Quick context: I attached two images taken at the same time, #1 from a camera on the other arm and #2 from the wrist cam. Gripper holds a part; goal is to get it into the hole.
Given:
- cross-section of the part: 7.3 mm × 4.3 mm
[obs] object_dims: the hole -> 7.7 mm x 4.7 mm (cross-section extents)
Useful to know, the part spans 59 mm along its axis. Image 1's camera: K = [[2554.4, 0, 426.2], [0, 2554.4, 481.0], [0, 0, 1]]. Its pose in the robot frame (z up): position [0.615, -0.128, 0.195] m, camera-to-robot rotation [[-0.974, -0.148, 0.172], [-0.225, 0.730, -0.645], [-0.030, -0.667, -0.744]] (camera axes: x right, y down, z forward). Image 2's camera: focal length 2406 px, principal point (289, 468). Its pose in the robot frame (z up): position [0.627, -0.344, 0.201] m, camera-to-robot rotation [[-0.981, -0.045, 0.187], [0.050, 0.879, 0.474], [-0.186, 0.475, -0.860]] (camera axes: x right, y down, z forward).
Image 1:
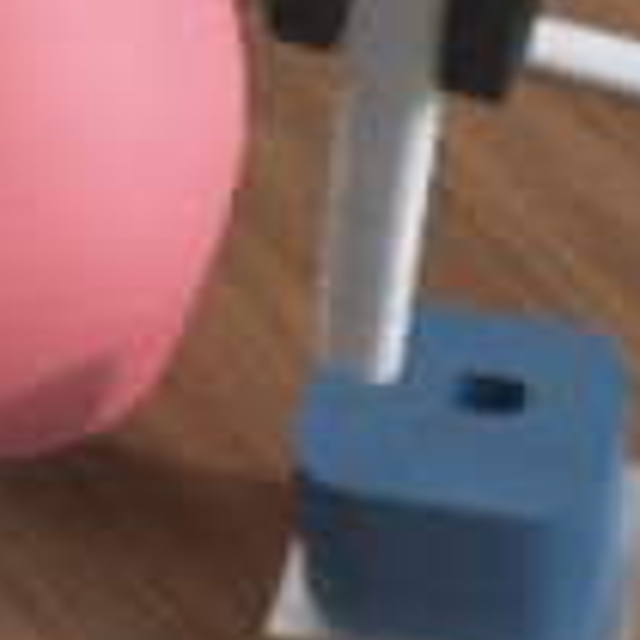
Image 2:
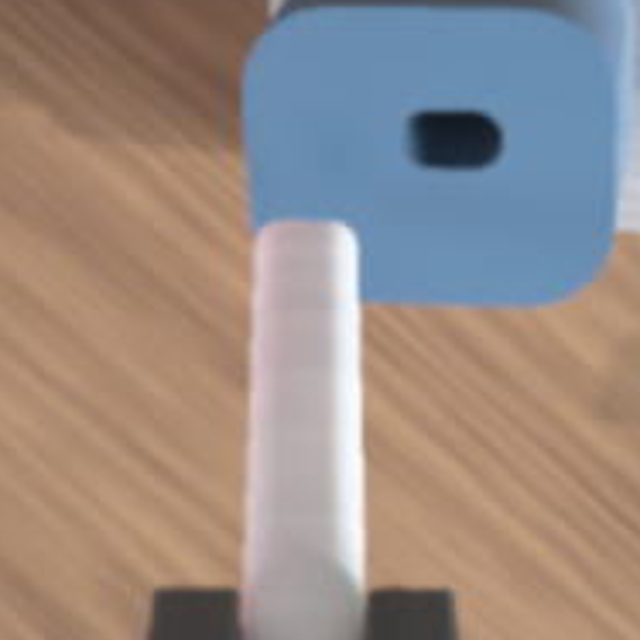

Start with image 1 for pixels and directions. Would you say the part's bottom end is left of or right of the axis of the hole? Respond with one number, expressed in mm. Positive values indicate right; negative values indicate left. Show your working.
Tip at (356, 356), hole at (485, 393)
Gap along the axis ≈ 8.0 mm
Pushed straight in, it lands at (361, 421)
Its miss has a component of 125.4 px left
Scale that way ≈ 11.45 px/mm
Offset = 125.4 / 11.45 = 11.0 mm
Answer: -11.0
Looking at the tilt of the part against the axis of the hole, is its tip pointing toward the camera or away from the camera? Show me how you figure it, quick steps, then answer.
Tip at (356, 356)
30 mm back along its center line: (383, 144)
If it were straight, that would be at (336, 78)
The difference has a component of 58.5 px toward the camera
At about 8.61 px/mm, that's 58.5 / 8.61 = 6.8 mm
Its back end leans asin(6.8 / 30) = 13° that way, so its tip points away from the camera
Answer: Away
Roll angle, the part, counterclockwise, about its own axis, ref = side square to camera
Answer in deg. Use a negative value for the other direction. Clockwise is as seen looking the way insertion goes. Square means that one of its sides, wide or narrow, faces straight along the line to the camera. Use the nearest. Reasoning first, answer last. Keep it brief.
Across its tip, its midline runs from (316, 343) to (397, 369)
Square to the camera, that would run from (314, 351) to (399, 361)
So it's rolled about 12° clockwise
Answer: -12
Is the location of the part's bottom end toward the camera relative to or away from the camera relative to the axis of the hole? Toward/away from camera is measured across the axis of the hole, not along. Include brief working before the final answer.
Image 1: tip at (356, 356), hole at (485, 393)
Image 2: tip at (305, 245), hole at (452, 139)
Let g be the gap along the axis, d the offset away from image 1's camera, and s the offset to the right in image 1
s ≈ -10.9 mm
In image 1 it looks 3.4 mm out along the axis: 0.69 g + 0.72 d + 0.03 s = 3.4
In image 2 it looks 10.8 mm out along the axis: 0.38 g - 0.76 d - 0.52 s = 10.8
Solving: g = 8.2 mm, d = -2.7 mm
Answer: Toward
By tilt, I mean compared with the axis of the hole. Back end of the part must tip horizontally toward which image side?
Left
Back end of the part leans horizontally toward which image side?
Right
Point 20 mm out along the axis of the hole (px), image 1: (482, 224)
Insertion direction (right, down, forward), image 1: [0.03, 0.67, 0.74]
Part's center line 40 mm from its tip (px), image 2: (303, 619)
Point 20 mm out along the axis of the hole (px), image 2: (414, 246)
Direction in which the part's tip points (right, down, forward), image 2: [0.01, -0.63, 0.77]
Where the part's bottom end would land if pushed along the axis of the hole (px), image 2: (324, 203)
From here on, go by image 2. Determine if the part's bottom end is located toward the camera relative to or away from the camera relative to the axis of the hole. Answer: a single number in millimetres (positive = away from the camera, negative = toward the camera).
8.7
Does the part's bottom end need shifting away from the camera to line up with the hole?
No
